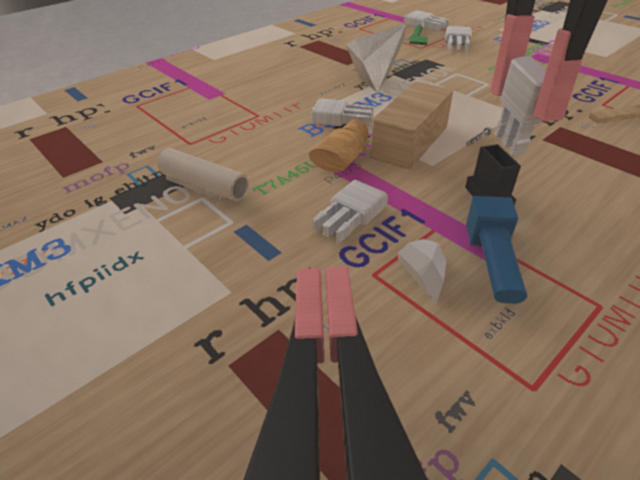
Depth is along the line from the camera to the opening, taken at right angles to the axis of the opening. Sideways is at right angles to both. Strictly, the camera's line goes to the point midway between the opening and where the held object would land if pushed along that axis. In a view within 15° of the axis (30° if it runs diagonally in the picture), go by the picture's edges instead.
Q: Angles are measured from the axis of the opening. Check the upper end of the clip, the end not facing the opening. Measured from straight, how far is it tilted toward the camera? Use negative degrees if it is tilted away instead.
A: 8°
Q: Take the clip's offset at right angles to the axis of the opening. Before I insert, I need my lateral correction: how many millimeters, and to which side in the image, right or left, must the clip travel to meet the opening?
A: 2.6 mm, left
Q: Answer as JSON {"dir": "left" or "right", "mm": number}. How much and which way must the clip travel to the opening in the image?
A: {"dir": "left", "mm": 2.6}
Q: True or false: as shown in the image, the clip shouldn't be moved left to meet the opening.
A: False
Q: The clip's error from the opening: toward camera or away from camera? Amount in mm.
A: Toward camera, 2.4 mm.
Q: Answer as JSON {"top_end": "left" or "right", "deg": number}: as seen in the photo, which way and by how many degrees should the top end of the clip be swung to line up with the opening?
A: {"top_end": "left", "deg": 2}
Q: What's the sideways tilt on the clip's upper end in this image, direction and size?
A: Right, 2°
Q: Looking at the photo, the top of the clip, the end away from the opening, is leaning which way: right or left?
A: right
